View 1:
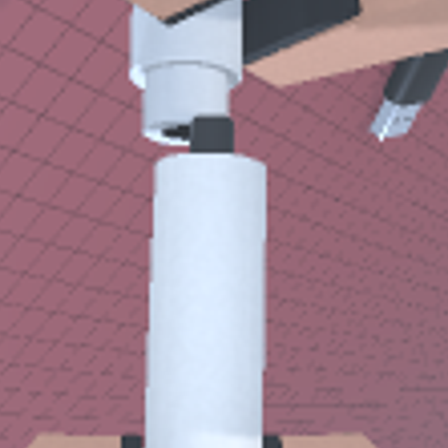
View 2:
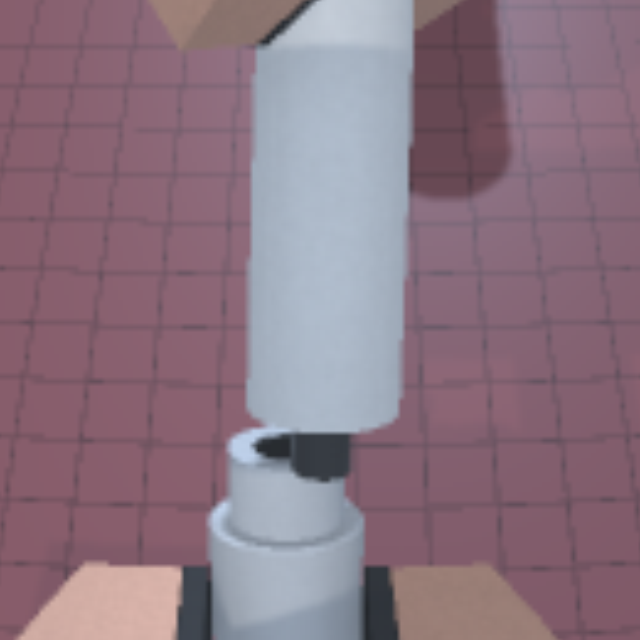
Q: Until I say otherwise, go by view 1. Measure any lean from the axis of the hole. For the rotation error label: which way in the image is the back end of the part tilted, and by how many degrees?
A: Left, 2.1°
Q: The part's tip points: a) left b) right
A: b
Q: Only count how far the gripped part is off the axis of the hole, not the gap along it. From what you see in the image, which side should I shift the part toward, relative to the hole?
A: The left
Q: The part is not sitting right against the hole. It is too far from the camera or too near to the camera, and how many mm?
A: Too near to the camera, by 5 mm.
